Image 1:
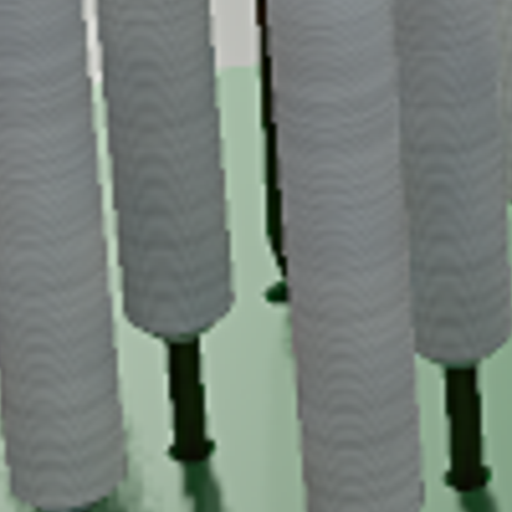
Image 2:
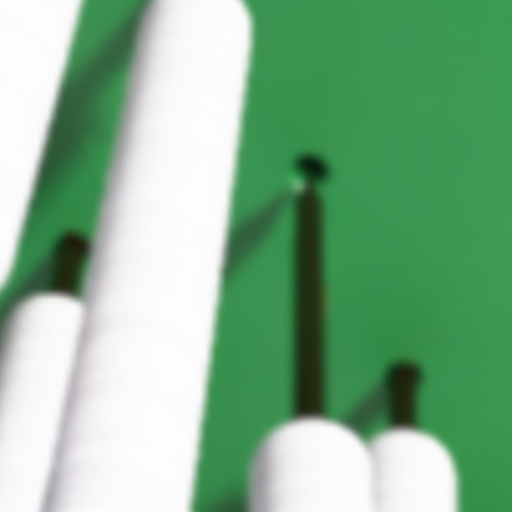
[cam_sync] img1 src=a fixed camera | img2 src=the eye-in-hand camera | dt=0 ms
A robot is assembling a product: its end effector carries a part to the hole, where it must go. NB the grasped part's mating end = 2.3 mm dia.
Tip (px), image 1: (285, 280)
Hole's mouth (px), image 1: (287, 292)
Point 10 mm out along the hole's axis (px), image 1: (278, 169)
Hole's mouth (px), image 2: (309, 173)
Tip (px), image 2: (308, 179)
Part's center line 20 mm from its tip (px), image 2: (309, 343)
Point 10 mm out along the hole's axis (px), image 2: (303, 250)
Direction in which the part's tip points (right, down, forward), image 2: [0.01, -0.39, 0.92]
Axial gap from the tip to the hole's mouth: 1.0 mm
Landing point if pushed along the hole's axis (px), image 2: (308, 172)
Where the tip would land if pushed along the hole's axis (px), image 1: (286, 292)
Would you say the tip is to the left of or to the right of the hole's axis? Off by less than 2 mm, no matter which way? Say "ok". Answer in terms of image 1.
ok
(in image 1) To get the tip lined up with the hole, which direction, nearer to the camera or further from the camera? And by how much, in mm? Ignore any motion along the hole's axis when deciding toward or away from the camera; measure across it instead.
0.0 mm
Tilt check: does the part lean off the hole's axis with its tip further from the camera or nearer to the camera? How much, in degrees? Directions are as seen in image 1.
2 degrees nearer
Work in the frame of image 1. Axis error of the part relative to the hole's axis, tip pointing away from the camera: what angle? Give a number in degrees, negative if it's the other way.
-2
